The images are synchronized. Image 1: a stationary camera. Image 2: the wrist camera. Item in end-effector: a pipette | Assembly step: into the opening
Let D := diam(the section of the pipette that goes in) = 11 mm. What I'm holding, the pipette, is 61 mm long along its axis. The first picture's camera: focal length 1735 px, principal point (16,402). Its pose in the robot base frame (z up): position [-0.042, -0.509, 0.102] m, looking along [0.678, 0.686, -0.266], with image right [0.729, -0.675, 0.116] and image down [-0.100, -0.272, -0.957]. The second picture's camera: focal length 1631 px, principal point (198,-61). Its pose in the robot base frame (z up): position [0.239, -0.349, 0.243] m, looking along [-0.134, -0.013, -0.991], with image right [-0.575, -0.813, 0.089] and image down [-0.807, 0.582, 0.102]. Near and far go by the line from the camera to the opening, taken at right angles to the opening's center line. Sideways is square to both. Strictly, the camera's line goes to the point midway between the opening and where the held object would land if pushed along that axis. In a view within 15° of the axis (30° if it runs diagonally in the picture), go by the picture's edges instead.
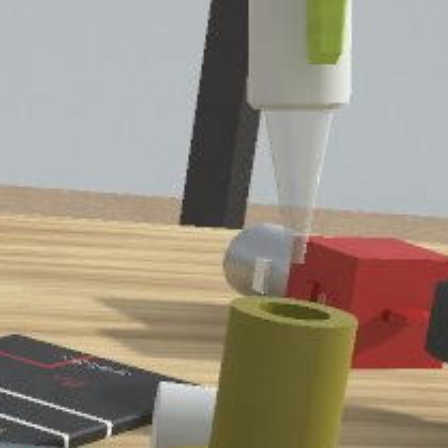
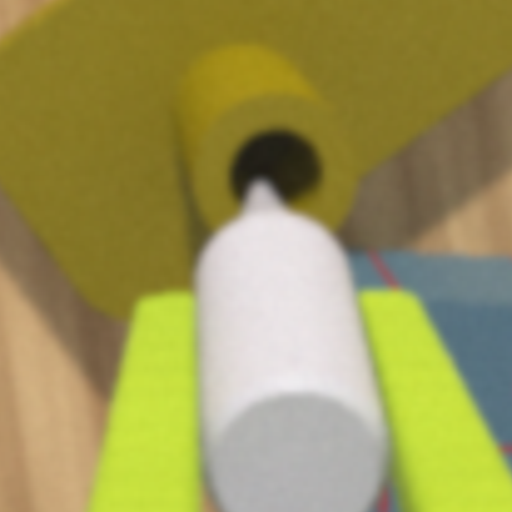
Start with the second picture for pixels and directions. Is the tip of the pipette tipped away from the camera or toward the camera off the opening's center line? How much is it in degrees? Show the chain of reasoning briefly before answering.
Tip at (260,191)
50 mm back along its center line: (288,402)
If it were straight, that would be at (331,335)
The difference has a component of 40.9 px away from the camera
At about 10.78 px/mm, that's 40.9 / 10.78 = 3.8 mm
Its tail end leans asin(3.8 / 50) = 4° that way, so its tip points toward the camera
Final answer: Toward, 4°
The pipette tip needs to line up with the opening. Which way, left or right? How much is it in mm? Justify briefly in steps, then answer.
Tip at (260,191), opening at (276,175)
Gap along the axis ≈ 7.4 mm
Pushed straight in, it lands at (253,176)
Its miss has a component of 20.8 px left
Scale that way ≈ 8.08 px/mm
Offset = 20.8 / 8.08 = 2.6 mm
Final answer: Right, 2.6 mm
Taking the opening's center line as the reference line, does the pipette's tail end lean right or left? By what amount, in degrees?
Left, 7°
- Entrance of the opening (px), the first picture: (294,311)
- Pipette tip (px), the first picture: (296,263)
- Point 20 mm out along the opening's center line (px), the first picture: (313,189)
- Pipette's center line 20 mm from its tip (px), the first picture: (297,139)
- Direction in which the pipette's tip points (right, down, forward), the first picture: [0.02, 0.98, 0.21]
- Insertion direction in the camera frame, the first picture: [-0.12, 0.96, 0.27]
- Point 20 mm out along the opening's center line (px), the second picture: (300,219)
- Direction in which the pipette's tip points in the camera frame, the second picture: [-0.01, -0.23, 0.97]
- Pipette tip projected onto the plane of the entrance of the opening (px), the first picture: (288,307)
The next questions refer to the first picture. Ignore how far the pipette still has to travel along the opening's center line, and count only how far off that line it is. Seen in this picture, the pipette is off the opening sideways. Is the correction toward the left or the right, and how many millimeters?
Toward the right, 0.9 mm
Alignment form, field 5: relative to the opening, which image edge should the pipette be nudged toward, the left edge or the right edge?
Right edge
